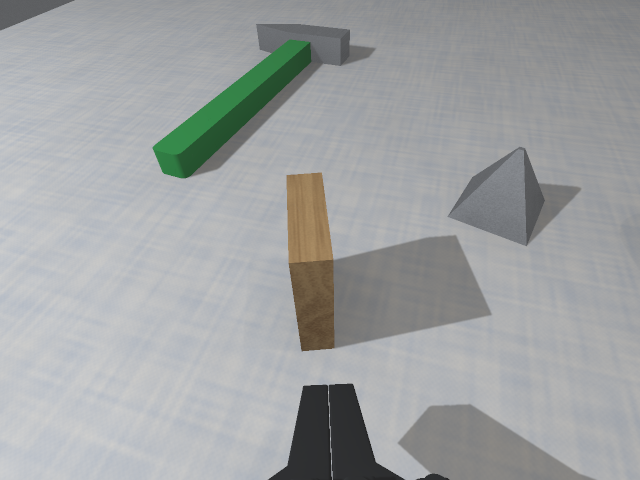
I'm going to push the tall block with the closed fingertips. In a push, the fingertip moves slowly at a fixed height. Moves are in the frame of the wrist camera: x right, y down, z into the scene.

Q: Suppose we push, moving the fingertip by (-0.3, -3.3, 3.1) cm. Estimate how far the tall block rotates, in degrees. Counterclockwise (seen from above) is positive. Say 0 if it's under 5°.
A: 0

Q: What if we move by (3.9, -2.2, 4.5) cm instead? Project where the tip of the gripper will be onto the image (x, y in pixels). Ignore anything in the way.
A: (415, 312)

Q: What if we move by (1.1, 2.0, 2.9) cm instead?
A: (356, 427)
